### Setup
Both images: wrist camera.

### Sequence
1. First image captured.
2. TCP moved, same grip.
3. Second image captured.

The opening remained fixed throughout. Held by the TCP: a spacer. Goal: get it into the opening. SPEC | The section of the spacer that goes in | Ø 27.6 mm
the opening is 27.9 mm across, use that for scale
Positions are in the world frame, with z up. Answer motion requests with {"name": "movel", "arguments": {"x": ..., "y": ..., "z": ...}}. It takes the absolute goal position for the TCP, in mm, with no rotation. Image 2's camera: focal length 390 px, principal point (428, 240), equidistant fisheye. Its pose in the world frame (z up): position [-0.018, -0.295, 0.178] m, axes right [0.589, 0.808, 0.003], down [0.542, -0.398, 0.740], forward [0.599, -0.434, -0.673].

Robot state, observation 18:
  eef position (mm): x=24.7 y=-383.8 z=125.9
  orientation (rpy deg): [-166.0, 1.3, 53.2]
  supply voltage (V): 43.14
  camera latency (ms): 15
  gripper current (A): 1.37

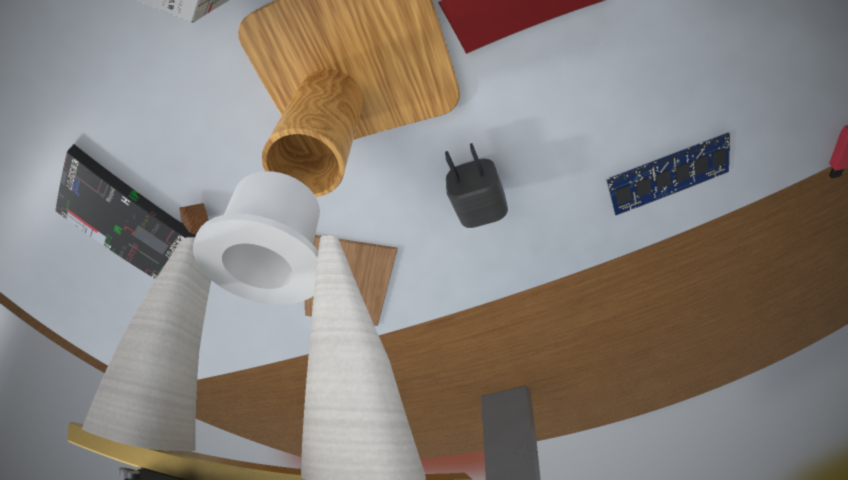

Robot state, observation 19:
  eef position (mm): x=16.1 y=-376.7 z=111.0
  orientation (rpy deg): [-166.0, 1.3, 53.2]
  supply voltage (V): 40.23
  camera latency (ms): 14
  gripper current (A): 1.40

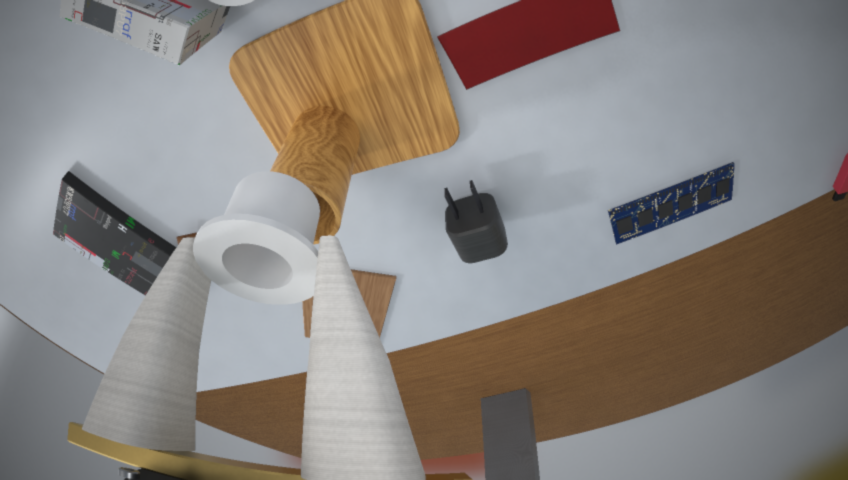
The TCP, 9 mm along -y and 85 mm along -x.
{"name": "movel", "arguments": {"x": -68.9, "y": -385.7, "z": 111.0}}

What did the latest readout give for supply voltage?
40.23 V

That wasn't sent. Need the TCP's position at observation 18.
x=24.7 y=-383.8 z=125.9
